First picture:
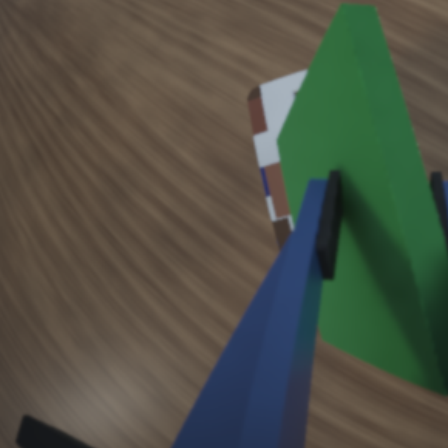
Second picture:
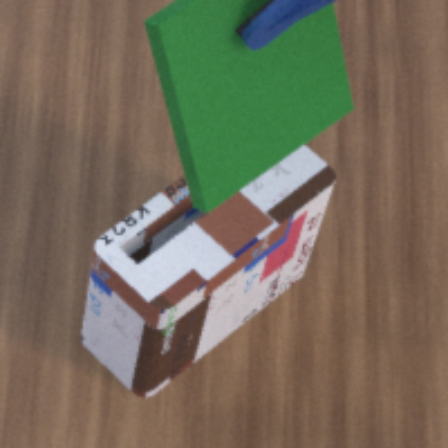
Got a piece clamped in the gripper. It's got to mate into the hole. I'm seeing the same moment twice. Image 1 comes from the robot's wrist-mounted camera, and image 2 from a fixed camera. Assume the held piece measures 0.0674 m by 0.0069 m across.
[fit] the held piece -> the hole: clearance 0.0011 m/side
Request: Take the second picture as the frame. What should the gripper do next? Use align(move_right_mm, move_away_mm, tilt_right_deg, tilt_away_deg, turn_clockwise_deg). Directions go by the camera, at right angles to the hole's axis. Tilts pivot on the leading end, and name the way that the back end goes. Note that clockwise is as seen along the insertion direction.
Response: align(-19.5, -13.1, 23, -17, -2)

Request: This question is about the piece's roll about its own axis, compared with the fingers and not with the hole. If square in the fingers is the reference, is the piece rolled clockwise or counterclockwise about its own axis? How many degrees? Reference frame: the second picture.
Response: counterclockwise, 17°
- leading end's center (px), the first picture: (306, 236)
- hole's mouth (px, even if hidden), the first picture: (324, 172)
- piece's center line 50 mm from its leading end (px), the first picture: (362, 207)
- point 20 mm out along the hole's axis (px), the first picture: (311, 161)
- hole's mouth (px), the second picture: (203, 198)
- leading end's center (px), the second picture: (274, 158)
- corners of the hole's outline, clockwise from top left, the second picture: (118, 246), (266, 136), (284, 153), (137, 263)
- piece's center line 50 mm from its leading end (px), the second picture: (244, 25)
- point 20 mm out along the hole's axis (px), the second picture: (211, 162)
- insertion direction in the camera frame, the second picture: [-0.05, 0.49, 0.87]
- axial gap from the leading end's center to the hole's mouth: 0.013 m
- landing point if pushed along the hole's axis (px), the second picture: (268, 182)
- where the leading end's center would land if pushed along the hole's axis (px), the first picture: (315, 236)
